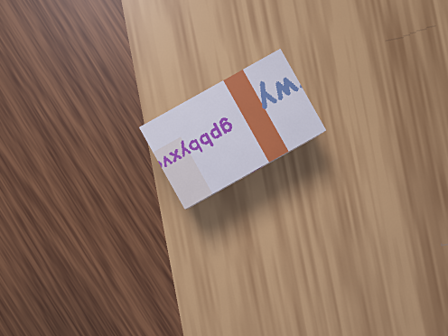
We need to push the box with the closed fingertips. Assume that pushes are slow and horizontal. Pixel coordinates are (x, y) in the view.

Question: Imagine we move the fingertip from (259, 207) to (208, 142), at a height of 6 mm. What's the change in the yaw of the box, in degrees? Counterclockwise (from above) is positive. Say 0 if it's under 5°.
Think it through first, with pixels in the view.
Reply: In the view, it goes mostly up.
The center of mass is at (231, 132).
The push's line passes left of the center of mass.
Pushing up, left of the center of mass, turns it clockwise.
Answer: -25
